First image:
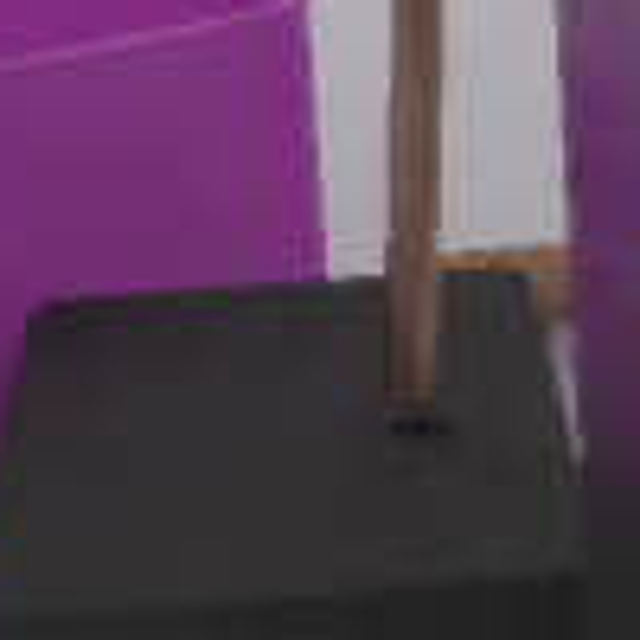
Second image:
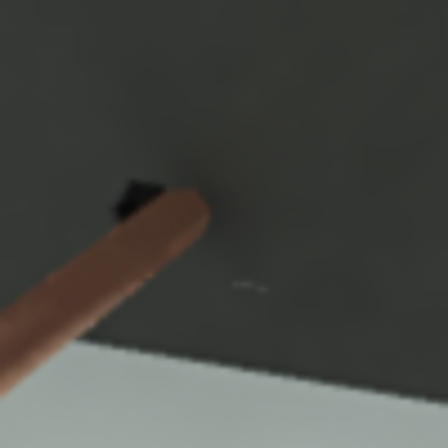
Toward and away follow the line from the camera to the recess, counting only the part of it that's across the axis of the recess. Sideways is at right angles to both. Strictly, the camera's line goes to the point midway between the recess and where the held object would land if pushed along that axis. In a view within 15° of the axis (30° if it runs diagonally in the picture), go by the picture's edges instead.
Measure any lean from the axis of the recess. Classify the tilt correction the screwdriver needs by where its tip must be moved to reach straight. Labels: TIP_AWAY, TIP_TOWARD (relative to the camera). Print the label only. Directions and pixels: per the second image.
TIP_AWAY

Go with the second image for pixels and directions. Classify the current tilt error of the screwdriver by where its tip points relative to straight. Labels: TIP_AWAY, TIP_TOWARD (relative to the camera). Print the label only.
TIP_TOWARD

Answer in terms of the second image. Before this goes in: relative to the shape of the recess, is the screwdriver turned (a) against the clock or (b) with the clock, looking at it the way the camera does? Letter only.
a

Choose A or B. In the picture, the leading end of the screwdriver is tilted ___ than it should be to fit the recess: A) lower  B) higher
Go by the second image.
B

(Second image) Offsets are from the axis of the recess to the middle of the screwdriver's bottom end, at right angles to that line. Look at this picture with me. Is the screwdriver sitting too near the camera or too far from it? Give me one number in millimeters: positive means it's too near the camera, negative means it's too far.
+4 mm

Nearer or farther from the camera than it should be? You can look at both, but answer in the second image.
nearer
